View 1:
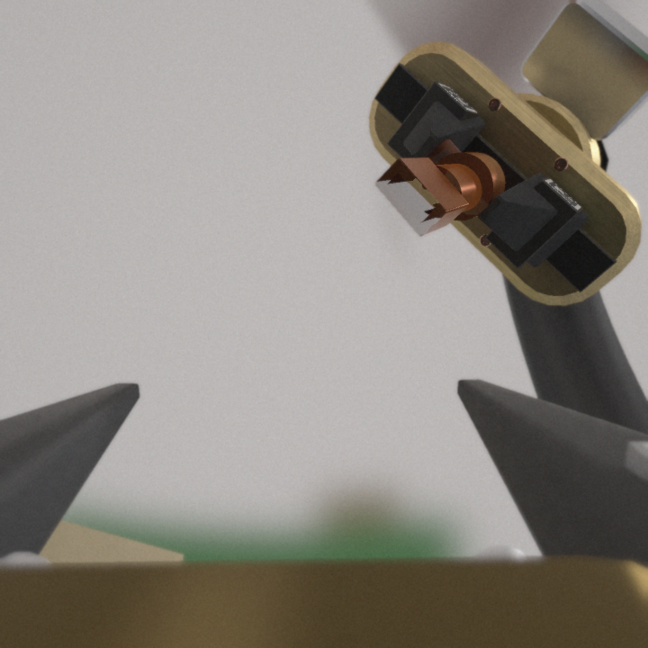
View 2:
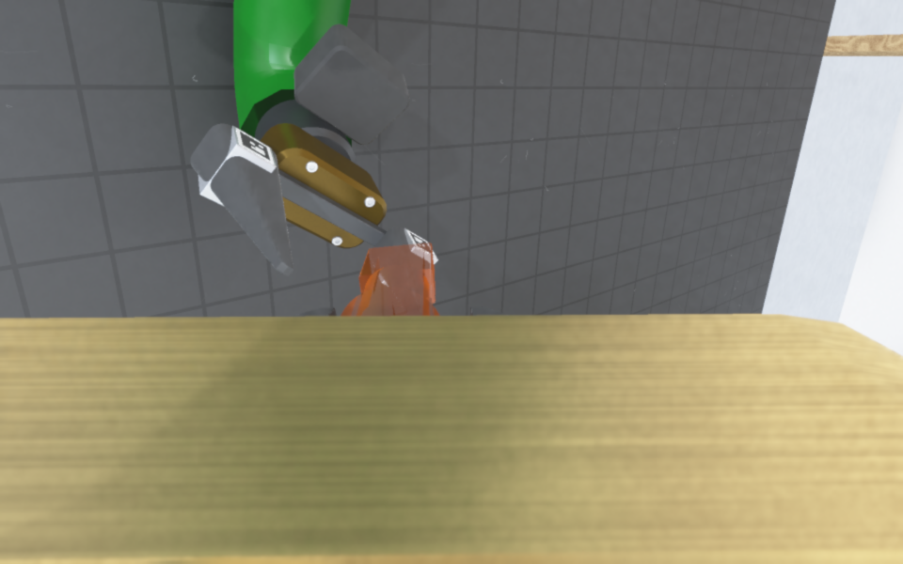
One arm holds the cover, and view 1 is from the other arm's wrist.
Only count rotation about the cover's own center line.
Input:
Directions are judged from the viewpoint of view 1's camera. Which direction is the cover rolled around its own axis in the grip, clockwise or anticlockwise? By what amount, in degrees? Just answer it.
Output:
Clockwise, 5°
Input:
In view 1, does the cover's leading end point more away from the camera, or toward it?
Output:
Toward
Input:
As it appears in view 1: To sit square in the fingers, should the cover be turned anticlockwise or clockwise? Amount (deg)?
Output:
Anticlockwise, 5°
